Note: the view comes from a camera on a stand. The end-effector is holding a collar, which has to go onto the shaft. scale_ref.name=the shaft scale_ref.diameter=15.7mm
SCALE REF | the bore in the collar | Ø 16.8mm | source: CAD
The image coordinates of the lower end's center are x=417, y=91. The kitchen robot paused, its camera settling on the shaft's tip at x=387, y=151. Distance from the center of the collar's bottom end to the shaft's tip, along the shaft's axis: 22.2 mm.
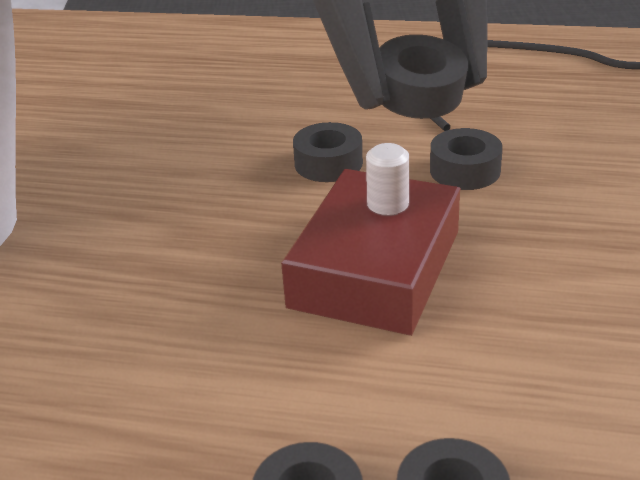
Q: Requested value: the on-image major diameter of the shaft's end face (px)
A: 32

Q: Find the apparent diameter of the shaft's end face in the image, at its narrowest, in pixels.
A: 16

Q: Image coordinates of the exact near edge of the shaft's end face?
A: x=387, y=159

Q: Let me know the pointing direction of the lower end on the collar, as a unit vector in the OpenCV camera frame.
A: [-0.04, 0.70, 0.71]

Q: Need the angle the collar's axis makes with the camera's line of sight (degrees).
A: 54

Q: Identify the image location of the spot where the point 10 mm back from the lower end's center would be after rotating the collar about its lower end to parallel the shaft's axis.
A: x=417, y=65

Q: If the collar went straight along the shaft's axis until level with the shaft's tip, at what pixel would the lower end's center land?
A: x=416, y=146

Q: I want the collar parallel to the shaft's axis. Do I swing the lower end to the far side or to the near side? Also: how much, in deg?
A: 9° to the near side

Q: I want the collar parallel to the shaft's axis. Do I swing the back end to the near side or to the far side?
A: far side

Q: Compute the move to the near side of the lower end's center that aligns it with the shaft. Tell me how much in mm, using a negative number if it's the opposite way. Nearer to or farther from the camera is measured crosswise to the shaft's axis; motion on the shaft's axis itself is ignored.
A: 3.2

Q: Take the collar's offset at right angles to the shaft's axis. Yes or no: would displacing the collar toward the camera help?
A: Yes

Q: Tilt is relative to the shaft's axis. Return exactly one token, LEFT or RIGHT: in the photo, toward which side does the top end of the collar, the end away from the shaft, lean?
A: RIGHT

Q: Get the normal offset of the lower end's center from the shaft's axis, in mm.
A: 11.0
